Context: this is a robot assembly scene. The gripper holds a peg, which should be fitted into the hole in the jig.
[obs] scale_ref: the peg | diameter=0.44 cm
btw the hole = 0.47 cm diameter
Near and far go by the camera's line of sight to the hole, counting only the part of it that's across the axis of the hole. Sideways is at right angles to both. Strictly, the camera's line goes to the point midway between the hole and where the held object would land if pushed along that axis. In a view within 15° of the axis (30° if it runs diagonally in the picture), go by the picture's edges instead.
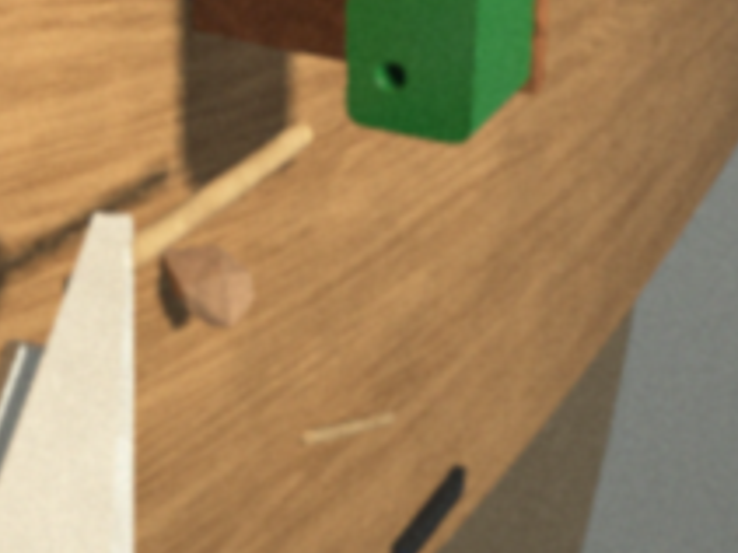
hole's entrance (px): [391, 76]
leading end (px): [301, 134]
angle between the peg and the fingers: 34 degrees
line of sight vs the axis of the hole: 33 degrees
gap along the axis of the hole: 0.2 mm
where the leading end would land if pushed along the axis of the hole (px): [302, 133]
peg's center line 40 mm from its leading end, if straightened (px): [160, 228]
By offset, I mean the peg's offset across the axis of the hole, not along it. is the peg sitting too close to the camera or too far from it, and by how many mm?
too far from the camera, 21.5 mm
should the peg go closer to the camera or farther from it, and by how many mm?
closer to the camera, 21.5 mm
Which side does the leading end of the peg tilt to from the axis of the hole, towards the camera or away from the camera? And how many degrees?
away, 1 degree
